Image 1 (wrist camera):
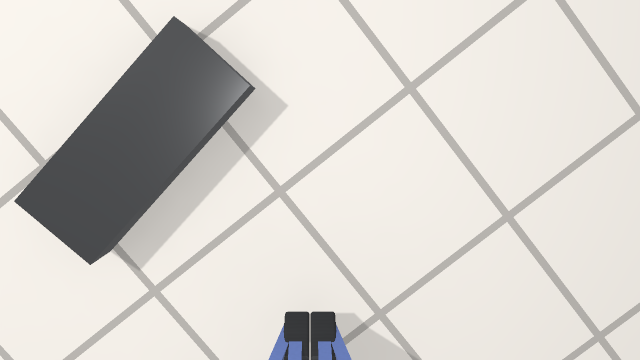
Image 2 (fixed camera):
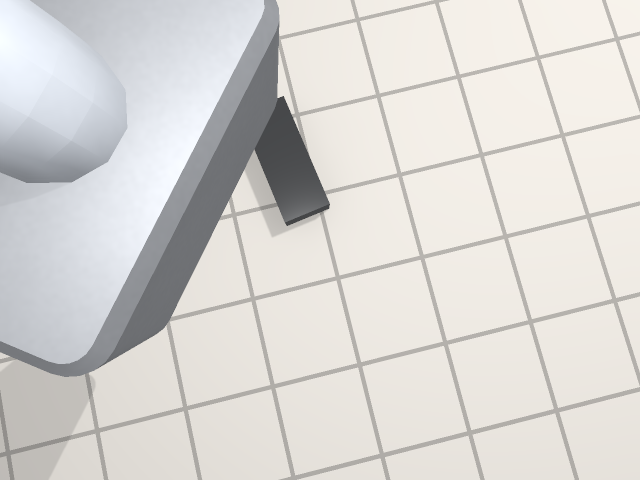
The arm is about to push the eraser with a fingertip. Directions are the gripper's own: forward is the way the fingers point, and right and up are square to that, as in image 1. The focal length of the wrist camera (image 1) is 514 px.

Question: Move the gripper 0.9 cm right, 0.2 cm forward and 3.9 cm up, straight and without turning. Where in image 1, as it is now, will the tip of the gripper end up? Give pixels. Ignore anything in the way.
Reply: (351, 166)

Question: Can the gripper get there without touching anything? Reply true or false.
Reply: true
